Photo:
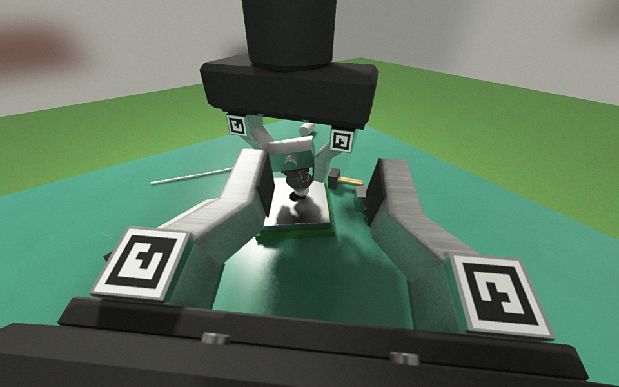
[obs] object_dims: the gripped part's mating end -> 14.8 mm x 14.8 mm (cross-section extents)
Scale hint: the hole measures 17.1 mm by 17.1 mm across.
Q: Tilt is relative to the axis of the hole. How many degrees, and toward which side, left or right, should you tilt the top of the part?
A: 10 degrees, right
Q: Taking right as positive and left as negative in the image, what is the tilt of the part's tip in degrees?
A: 10°
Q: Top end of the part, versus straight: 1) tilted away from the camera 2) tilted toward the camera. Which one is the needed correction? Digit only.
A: 1
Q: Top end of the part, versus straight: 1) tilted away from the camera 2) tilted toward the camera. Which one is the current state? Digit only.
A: 2
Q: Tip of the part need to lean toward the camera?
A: Yes
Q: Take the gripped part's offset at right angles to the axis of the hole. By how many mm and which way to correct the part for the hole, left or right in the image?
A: 6.4 mm left
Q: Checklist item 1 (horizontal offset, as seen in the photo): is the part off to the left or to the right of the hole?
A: Right
